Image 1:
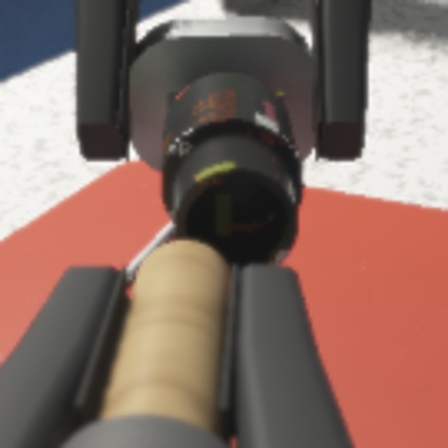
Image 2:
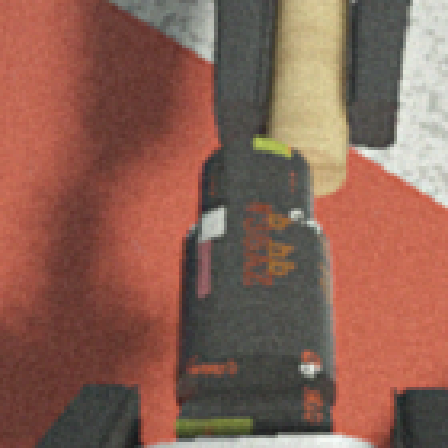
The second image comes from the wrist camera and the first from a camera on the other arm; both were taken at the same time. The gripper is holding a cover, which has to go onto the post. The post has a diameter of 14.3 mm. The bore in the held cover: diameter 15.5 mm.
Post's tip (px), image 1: (184, 286)
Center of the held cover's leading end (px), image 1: (236, 227)
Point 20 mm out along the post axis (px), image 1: (192, 239)
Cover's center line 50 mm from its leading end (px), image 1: (225, 118)
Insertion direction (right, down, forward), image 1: [0.01, 0.28, -0.96]
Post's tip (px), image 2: (304, 173)
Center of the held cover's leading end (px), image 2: (255, 176)
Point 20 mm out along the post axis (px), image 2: (299, 271)
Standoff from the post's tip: 6.1 mm
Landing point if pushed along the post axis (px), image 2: (258, 147)
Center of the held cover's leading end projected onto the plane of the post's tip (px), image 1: (235, 241)
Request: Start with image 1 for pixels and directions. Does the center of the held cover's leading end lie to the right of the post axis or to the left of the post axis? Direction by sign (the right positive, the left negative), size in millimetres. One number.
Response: +6.5
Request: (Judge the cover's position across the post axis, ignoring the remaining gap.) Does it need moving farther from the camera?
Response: Yes.
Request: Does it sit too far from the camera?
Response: No.
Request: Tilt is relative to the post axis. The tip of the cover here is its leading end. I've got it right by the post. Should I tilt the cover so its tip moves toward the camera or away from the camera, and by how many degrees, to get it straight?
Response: Tip toward the camera, 4°
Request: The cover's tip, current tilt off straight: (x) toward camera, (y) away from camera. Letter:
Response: y
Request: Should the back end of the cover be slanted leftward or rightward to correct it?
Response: It should be slanted rightward.
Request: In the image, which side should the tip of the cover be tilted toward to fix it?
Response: Left
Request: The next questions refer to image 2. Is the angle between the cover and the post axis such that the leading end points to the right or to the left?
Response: Left
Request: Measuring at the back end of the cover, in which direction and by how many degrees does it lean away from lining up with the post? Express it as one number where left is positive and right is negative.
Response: -3°
